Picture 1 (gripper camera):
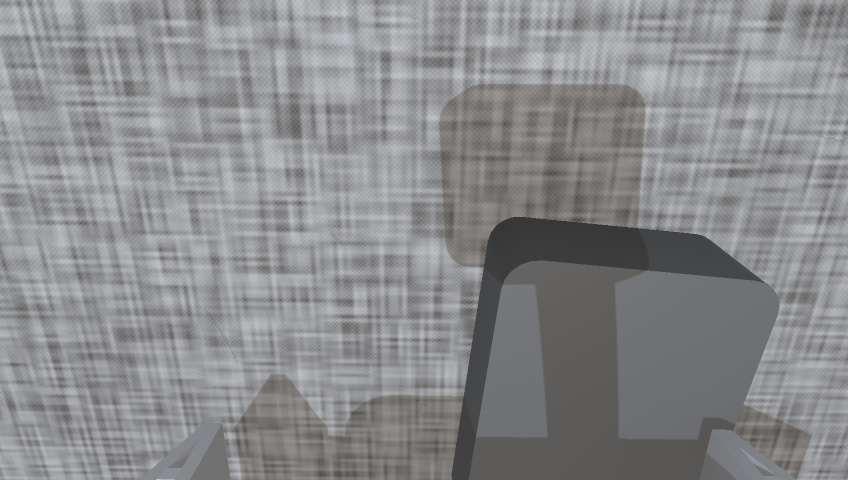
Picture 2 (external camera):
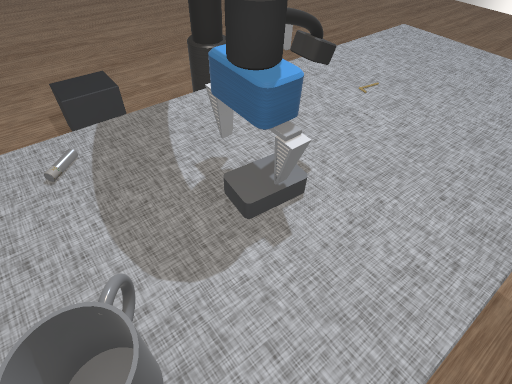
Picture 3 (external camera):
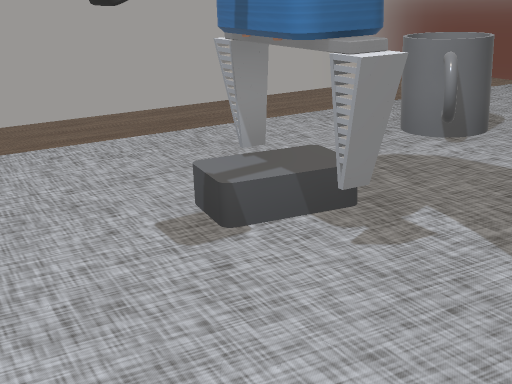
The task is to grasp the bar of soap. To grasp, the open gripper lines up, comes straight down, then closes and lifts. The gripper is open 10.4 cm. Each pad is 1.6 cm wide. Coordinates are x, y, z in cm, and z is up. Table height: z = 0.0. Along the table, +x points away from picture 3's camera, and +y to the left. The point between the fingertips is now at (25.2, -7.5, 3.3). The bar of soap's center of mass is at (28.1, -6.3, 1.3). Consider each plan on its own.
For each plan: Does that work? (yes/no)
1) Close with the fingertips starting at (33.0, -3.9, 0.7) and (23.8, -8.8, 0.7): yes
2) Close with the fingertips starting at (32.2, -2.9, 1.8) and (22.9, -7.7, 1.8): yes
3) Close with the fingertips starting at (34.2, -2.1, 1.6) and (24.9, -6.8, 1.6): yes
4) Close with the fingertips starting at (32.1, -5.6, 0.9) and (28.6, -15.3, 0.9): no
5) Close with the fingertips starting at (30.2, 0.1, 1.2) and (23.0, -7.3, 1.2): yes
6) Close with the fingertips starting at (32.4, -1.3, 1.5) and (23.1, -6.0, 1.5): yes
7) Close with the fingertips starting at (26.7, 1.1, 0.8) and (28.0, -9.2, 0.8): no
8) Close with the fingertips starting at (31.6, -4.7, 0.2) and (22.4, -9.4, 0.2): yes
